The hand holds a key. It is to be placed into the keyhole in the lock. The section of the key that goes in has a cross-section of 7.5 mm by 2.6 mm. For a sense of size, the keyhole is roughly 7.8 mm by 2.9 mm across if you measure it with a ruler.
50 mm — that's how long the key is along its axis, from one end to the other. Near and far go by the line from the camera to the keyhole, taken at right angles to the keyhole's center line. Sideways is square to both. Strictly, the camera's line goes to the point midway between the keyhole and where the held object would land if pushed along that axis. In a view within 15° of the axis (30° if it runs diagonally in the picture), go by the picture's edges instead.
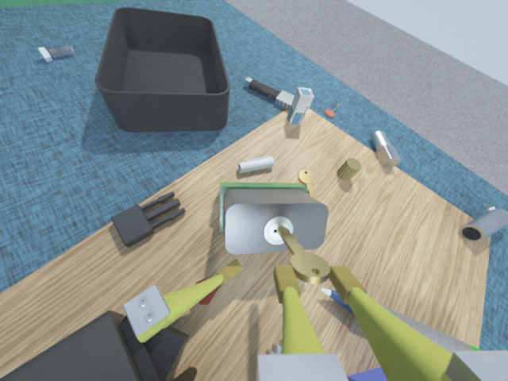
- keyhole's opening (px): [278, 231]
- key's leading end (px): [280, 227]
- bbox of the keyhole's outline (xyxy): [273, 228, 284, 233]
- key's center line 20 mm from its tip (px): [292, 243]
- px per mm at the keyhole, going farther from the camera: 1.3
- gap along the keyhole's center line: 2.0 mm
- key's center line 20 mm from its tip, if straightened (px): [291, 241]
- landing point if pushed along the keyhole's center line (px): [279, 226]
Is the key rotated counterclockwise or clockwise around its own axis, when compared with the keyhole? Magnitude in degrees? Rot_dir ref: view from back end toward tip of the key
0.0°
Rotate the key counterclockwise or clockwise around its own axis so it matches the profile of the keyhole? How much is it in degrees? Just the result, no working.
0.0°
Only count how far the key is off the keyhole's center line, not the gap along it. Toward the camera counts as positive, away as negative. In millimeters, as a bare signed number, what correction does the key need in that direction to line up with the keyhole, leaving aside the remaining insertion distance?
-2.6
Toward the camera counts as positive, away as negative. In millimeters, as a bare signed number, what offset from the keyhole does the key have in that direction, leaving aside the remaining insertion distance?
2.6
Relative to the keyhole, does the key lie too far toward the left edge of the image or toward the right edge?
It lies too far toward the right edge.
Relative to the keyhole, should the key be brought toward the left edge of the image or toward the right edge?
It should be brought toward the left edge.
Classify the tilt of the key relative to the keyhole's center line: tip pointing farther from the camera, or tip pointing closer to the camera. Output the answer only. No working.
closer
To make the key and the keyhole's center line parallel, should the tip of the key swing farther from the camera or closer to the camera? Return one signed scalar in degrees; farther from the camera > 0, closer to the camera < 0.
4.6
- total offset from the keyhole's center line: 3.5 mm
